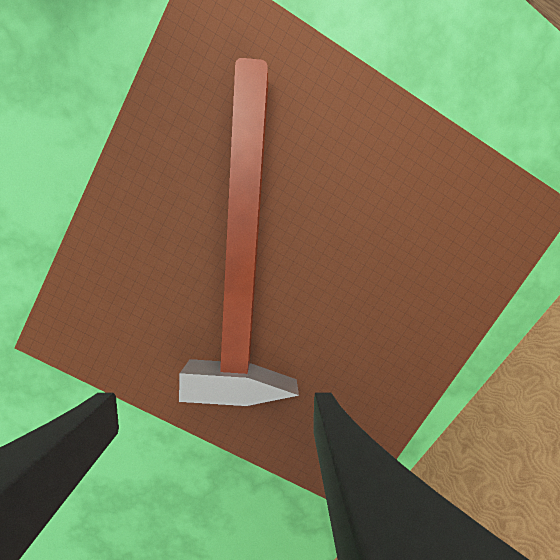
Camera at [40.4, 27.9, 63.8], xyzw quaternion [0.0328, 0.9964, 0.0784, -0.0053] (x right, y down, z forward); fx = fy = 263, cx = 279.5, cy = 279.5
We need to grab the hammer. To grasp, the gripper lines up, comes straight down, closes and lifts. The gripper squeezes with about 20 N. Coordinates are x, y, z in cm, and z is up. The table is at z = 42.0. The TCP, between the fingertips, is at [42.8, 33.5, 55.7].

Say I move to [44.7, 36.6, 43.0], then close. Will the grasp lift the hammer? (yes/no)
yes

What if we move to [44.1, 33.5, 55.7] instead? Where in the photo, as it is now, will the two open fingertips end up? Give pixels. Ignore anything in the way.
[80, 414] and [277, 414]

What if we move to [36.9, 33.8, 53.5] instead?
[289, 374] and [444, 374]
